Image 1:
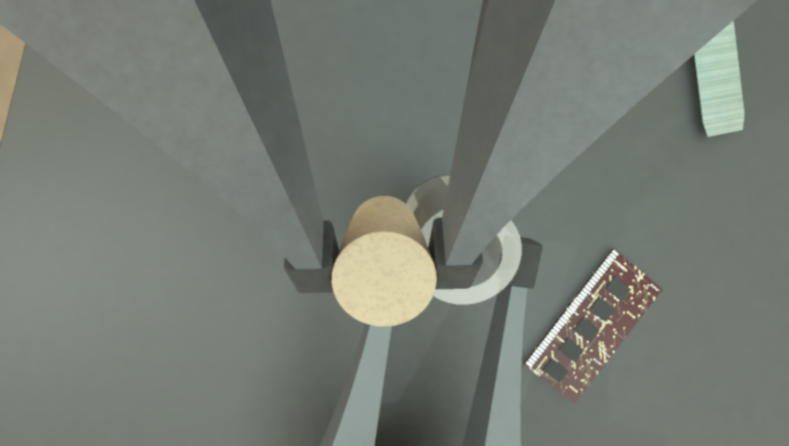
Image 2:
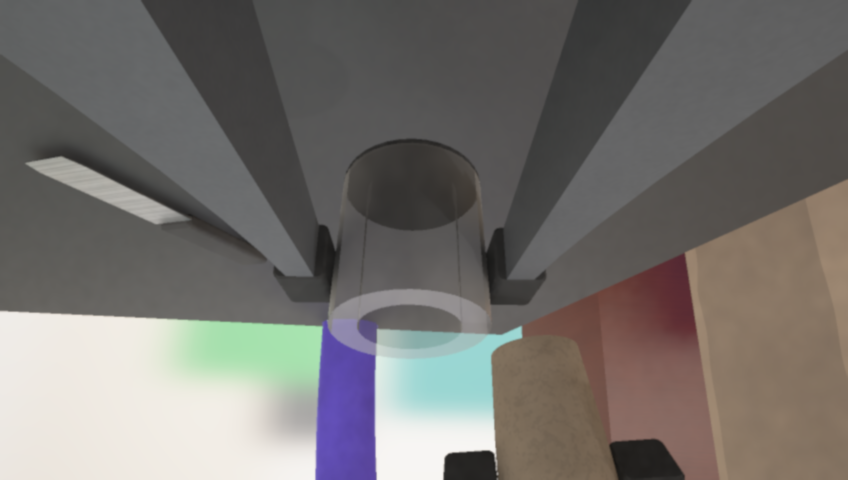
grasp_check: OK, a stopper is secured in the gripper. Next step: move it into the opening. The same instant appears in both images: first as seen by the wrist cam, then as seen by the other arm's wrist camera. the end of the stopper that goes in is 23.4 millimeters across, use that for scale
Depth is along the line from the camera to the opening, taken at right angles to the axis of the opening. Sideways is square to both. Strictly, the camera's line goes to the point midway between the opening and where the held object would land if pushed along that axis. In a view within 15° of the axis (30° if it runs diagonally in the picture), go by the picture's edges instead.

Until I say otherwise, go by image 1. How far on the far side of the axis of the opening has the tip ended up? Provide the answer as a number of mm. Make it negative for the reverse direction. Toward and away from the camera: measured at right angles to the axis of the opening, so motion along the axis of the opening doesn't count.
-21

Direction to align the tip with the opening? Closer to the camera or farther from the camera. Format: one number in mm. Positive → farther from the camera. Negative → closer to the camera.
+21

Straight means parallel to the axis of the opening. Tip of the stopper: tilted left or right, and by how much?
Right by 2°

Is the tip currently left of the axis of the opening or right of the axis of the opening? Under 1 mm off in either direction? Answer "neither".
left

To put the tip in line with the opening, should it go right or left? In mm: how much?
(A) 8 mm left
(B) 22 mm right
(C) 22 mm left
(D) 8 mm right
B
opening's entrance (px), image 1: (467, 255)
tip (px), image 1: (384, 226)
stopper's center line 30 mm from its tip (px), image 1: (384, 264)
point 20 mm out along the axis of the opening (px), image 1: (481, 281)
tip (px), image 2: (533, 353)
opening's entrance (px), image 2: (409, 328)
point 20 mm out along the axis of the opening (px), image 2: (408, 418)
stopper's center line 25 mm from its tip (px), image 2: (553, 465)
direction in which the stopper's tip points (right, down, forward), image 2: [-0.04, -0.83, 0.56]
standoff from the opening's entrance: 3 mm
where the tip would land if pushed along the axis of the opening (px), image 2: (532, 342)
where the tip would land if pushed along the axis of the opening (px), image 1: (383, 224)

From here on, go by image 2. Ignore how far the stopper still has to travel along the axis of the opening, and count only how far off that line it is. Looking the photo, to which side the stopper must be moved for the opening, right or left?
Left
